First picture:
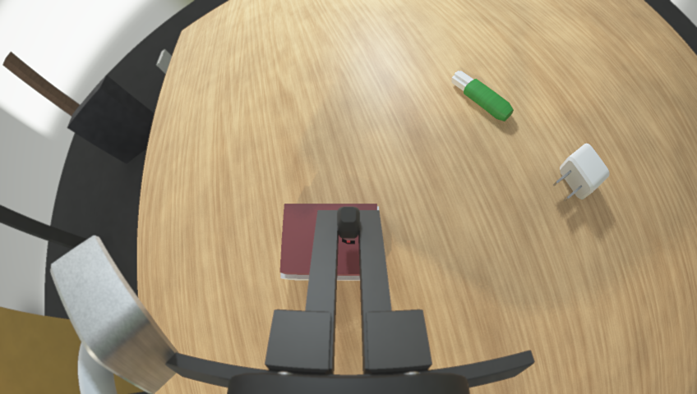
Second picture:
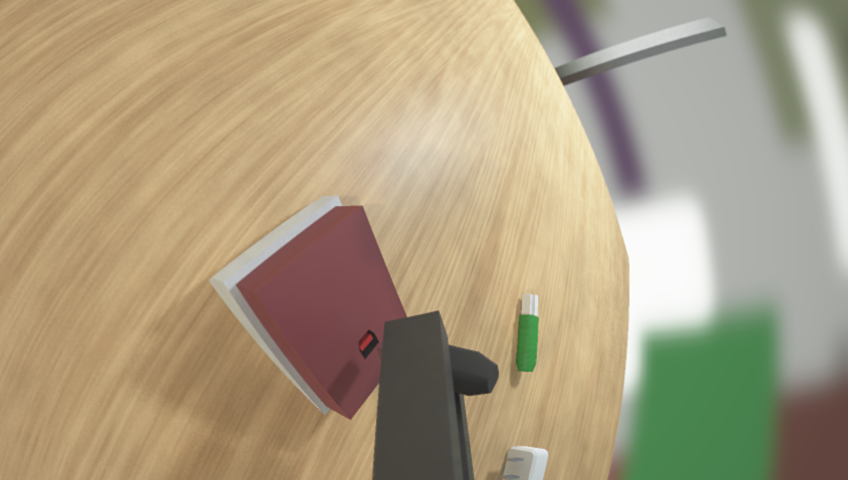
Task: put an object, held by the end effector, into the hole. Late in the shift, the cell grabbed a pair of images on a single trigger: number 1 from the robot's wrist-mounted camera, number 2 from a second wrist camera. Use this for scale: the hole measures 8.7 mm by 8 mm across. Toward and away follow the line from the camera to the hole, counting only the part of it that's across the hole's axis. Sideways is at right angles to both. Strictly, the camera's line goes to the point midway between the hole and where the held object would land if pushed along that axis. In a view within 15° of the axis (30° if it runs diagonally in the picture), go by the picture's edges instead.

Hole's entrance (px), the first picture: [348, 236]
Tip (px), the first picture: [348, 233]
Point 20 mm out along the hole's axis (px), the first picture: [348, 228]
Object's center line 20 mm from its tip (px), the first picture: [348, 224]
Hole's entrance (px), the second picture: [368, 343]
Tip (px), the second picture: [385, 348]
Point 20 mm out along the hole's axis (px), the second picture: [416, 358]
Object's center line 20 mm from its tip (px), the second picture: [437, 364]
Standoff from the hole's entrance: 7.6 mm
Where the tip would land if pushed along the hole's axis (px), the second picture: [368, 342]
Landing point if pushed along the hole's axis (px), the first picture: [348, 236]
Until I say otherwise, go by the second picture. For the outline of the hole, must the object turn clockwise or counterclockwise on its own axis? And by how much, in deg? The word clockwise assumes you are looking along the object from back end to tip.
0 degrees
